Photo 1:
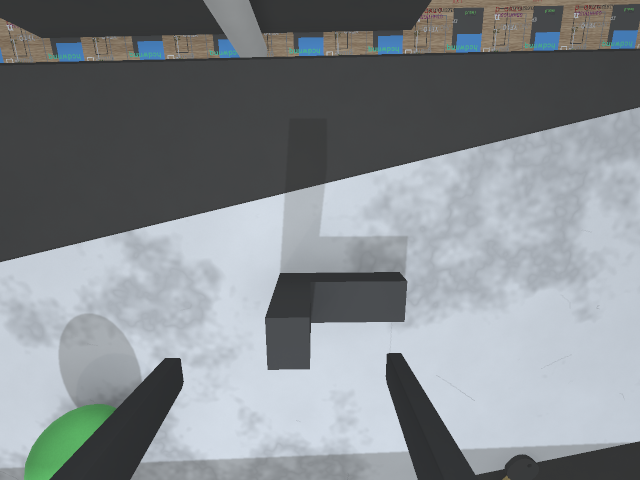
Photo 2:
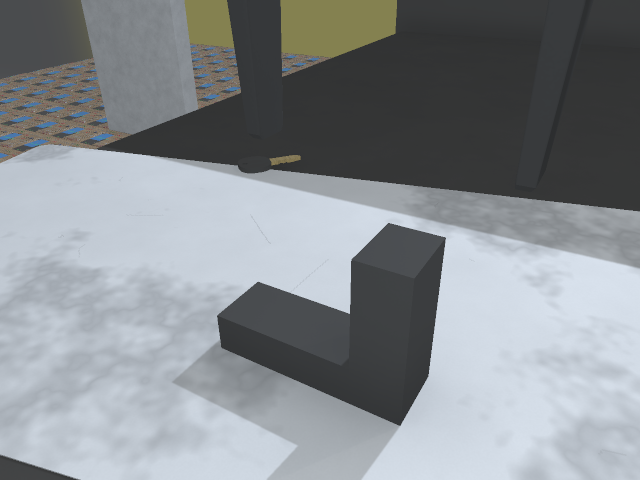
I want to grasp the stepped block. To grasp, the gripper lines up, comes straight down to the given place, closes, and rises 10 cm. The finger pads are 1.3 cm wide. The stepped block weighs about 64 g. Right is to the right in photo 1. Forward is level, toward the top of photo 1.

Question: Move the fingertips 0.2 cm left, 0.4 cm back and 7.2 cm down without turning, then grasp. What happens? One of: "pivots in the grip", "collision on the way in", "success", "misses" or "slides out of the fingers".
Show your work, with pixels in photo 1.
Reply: Open fingertips: (231, 297) and (354, 295)
Their height above the table: 2.9 cm
Way in: clear.
The fingers overlap it by 3.6 cm from their tips.
Width at the pads: 2.1 cm
Once gripped, the pads press on it head-on.
Weight: about 64 g
Center of mass: (322, 305), 2.2 cm horizontally from the middle of where it's gripped
The pads can hold that.
Answer: success

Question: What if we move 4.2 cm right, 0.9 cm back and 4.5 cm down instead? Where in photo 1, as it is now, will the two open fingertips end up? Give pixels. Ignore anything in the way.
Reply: (304, 326) and (445, 323)

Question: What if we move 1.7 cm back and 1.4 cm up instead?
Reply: (169, 443) and (393, 437)

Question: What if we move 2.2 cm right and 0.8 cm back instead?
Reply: (243, 388) and (442, 384)

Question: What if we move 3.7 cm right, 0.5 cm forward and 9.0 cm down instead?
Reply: (297, 272) and (409, 270)

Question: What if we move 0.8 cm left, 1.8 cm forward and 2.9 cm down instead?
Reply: (187, 292) and (354, 289)

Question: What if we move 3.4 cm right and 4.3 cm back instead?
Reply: (280, 463) and (465, 458)

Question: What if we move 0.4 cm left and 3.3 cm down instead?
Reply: (204, 324) and (361, 321)

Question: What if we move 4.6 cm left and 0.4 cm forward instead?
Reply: (49, 361) and (258, 357)
